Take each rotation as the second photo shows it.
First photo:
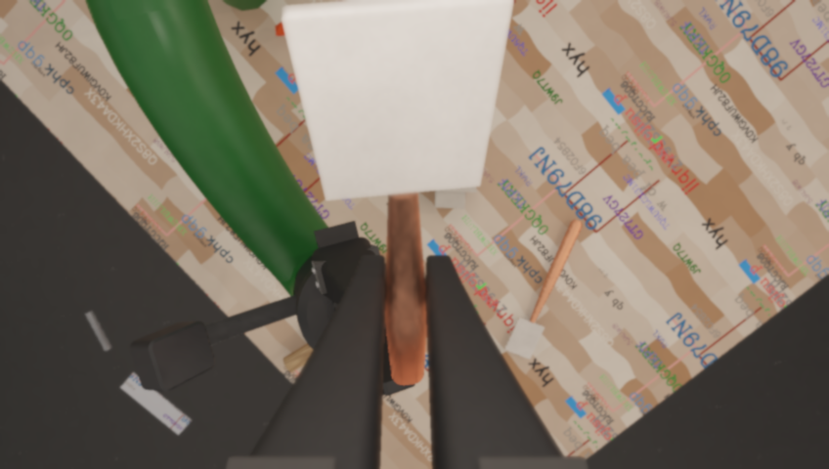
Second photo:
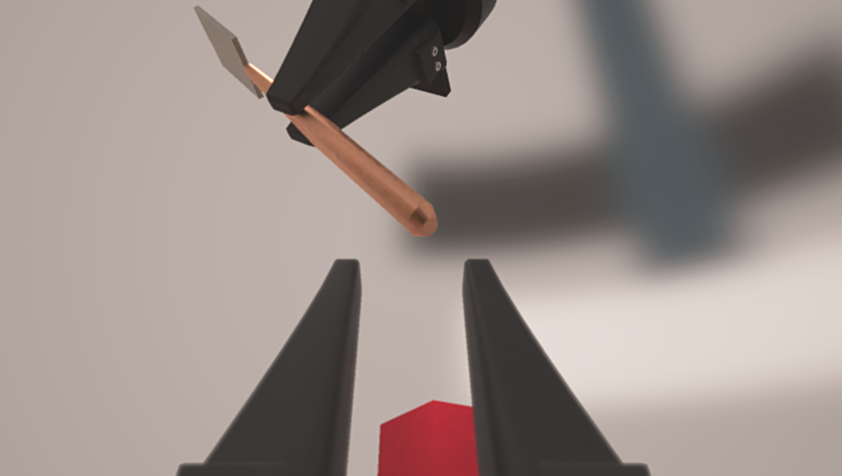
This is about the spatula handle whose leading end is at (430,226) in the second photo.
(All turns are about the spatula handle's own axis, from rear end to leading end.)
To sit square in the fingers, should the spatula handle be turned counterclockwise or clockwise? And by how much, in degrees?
counterclockwise, 6.0°

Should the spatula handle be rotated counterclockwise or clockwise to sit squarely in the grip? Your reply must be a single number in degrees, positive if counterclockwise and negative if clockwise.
6.0
